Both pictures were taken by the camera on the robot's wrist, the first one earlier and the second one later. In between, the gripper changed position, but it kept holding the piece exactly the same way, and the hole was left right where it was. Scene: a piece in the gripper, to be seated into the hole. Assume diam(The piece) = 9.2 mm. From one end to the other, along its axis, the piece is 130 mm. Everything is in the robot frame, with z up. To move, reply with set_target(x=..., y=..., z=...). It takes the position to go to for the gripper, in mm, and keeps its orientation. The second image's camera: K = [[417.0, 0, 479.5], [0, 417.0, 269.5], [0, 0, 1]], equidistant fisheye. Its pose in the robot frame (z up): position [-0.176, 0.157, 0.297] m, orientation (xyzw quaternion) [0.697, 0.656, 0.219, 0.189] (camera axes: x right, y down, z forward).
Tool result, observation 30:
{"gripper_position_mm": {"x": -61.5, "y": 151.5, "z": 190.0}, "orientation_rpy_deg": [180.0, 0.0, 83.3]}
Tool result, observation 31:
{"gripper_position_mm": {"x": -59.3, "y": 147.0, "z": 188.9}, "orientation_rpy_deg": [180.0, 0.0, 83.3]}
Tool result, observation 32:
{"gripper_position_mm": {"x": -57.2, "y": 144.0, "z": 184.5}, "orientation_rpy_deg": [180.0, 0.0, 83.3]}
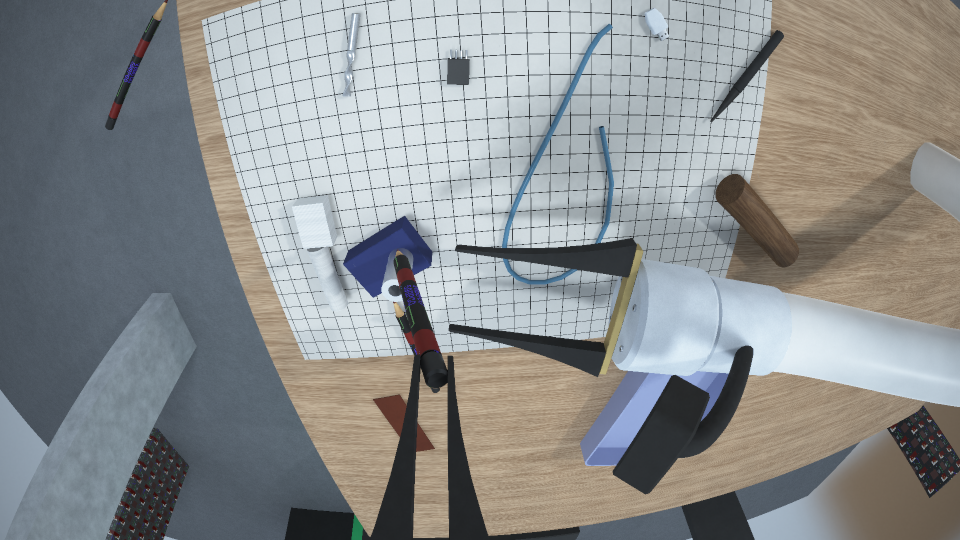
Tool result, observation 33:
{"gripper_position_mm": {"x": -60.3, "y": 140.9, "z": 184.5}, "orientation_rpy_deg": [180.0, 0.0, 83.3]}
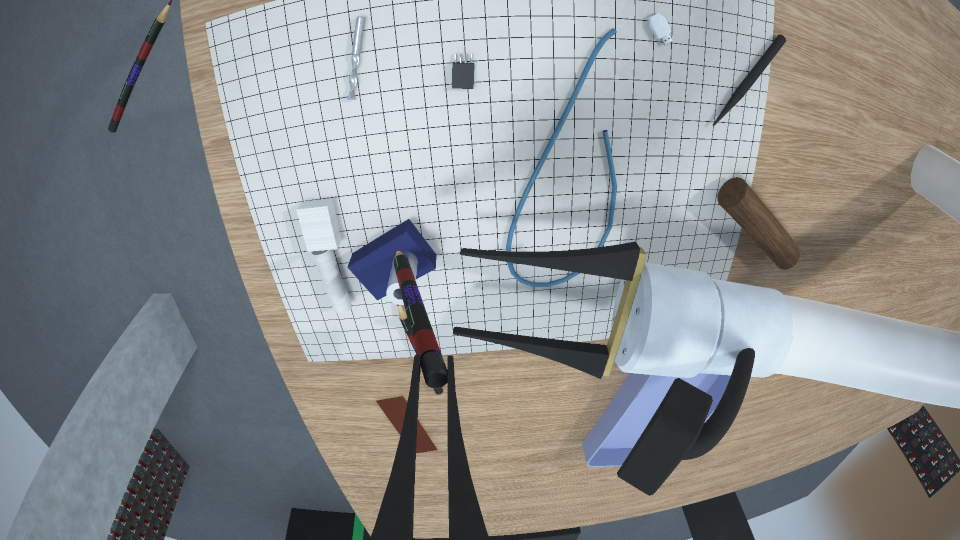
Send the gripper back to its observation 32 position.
set_target(x=-57.2, y=144.0, z=184.5)
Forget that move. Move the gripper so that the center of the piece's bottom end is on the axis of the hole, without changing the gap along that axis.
set_target(x=-21.1, y=135.9, z=184.5)
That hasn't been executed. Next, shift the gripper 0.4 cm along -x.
set_target(x=-64.3, y=140.9, z=184.5)
